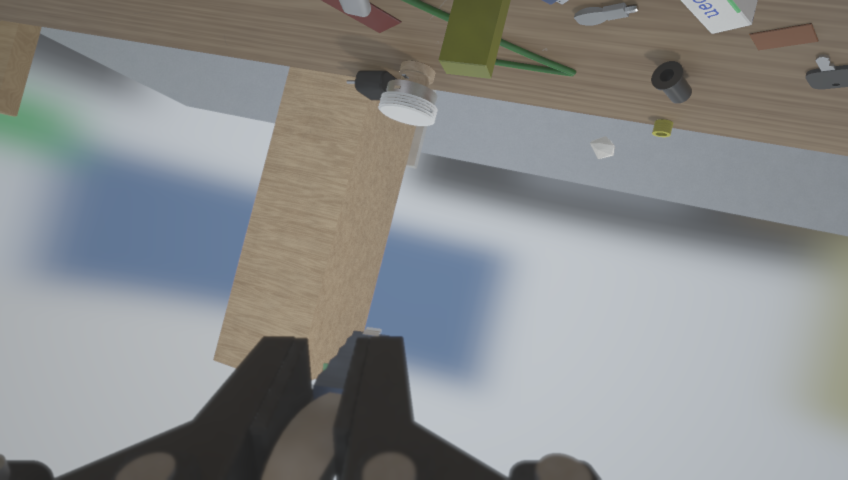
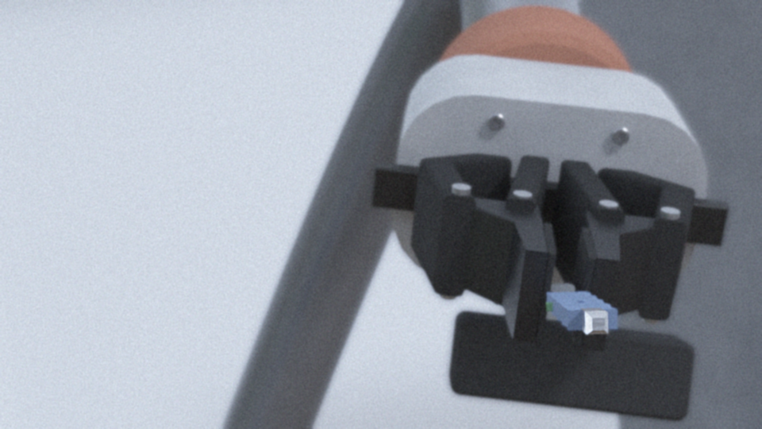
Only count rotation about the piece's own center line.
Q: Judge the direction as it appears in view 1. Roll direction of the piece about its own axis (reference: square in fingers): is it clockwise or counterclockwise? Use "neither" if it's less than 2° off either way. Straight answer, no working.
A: clockwise
